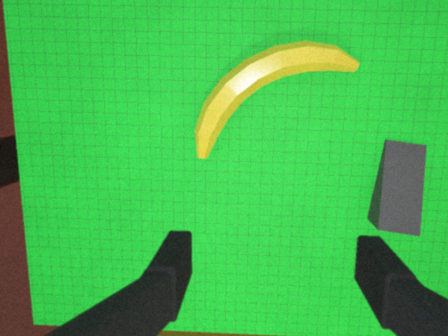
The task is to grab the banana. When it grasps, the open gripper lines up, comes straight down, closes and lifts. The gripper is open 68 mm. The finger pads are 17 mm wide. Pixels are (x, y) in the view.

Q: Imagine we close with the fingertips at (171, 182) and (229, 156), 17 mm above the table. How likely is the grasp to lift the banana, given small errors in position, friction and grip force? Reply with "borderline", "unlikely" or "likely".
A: unlikely
